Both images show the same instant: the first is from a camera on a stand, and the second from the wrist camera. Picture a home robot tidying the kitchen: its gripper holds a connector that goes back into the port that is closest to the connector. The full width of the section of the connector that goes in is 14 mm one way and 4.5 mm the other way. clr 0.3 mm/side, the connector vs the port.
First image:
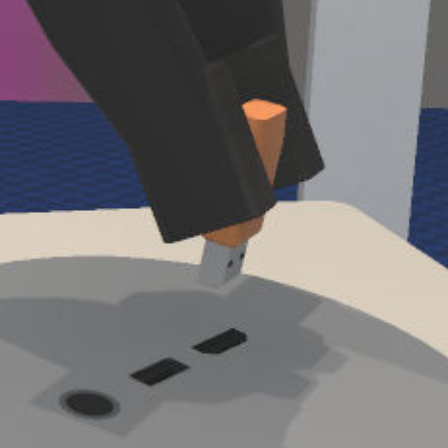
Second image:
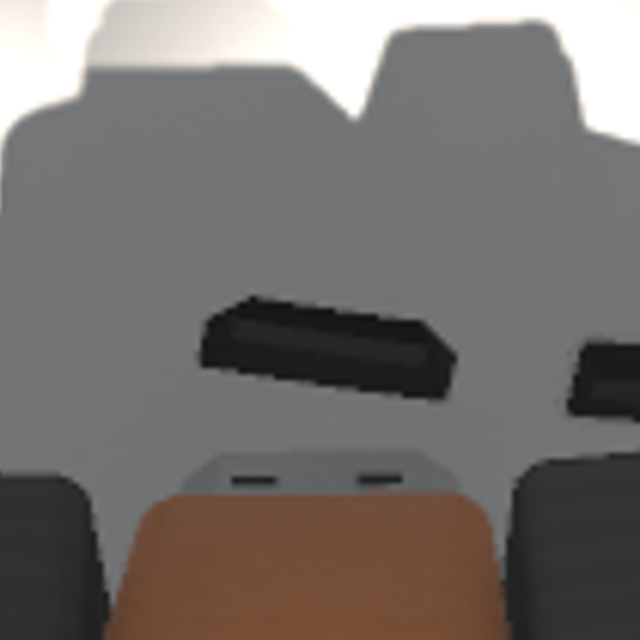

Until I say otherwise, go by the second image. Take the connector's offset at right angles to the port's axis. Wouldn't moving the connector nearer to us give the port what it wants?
Yes
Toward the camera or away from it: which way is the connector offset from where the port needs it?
Away
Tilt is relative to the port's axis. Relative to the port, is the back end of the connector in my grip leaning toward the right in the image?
No
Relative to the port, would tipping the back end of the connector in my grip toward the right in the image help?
Yes
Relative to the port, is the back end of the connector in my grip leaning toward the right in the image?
No
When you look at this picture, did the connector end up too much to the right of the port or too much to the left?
left
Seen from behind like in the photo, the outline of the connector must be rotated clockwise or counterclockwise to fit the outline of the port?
clockwise
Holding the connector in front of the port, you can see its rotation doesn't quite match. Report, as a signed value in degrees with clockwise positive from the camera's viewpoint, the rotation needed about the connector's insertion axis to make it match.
+12 degrees
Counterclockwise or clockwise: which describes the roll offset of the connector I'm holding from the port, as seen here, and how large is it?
Counterclockwise, 12°.
